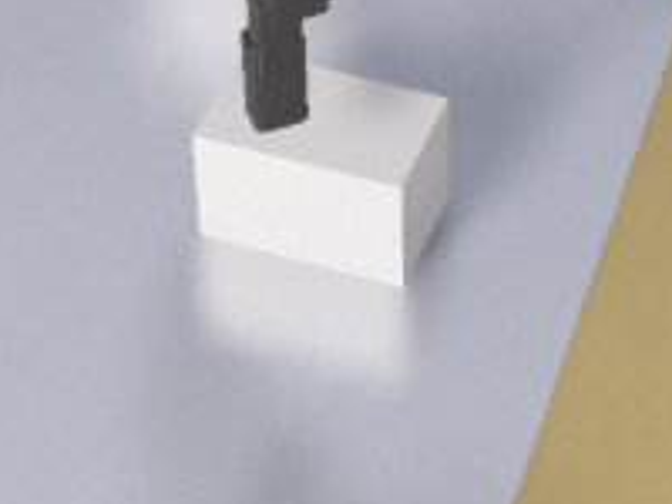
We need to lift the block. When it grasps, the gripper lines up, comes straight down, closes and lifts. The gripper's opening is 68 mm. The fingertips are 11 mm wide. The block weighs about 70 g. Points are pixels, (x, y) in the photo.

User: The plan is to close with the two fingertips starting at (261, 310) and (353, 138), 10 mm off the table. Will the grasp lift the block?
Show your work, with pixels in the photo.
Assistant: Way in: clear.
The fingers overlap it by 27 mm from their tips.
Width at the pads: 35 mm
Once gripped, the pads press on it head-on.
Weight: about 70 g
Center of mass: (323, 167), 0 mm horizontally from the middle of where it's gripped
The pads can hold that.
Answer: Yes.
